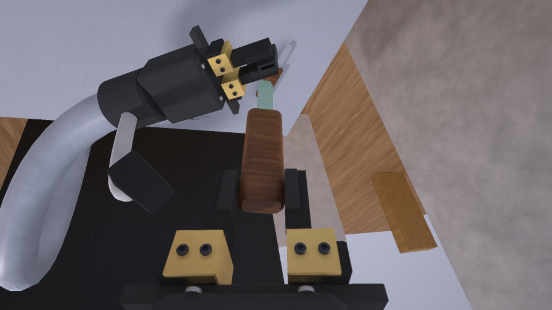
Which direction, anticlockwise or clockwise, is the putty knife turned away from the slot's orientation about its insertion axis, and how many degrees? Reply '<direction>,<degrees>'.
clockwise,26
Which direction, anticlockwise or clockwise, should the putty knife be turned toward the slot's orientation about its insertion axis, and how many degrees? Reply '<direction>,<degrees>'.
anticlockwise,26
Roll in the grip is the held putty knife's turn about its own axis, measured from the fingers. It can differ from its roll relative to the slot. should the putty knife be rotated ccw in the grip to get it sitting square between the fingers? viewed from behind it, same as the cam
yes
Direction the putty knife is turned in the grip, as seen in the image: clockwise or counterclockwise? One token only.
clockwise
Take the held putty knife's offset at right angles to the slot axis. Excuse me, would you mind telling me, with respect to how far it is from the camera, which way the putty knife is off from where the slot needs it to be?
Too near the camera
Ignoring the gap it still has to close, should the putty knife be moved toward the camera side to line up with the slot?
No
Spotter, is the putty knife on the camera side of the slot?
Yes
